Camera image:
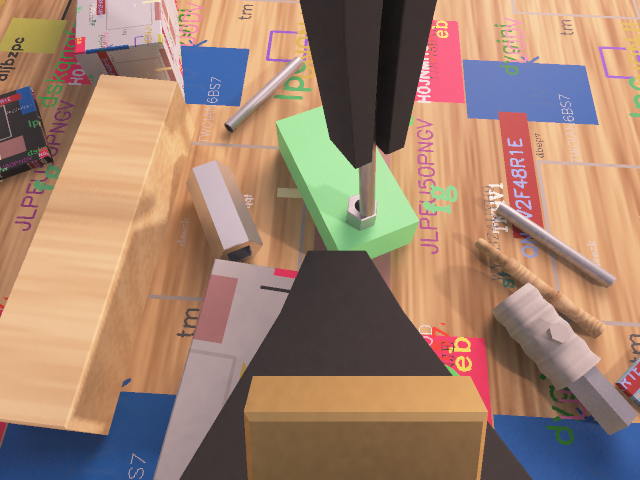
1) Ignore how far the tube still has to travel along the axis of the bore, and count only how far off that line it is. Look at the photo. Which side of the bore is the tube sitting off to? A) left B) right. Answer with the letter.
B

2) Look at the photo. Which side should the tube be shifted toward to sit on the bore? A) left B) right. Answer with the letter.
A

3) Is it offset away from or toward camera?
Toward

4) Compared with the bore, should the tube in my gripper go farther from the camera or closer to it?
It should go farther from the camera.

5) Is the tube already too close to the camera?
Yes

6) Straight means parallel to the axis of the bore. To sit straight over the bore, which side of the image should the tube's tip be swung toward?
Left

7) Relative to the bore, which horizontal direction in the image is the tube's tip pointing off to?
Right

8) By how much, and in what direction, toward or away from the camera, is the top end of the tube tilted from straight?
10° away from the camera

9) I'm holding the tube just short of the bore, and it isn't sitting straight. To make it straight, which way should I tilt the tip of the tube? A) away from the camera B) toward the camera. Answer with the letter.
A
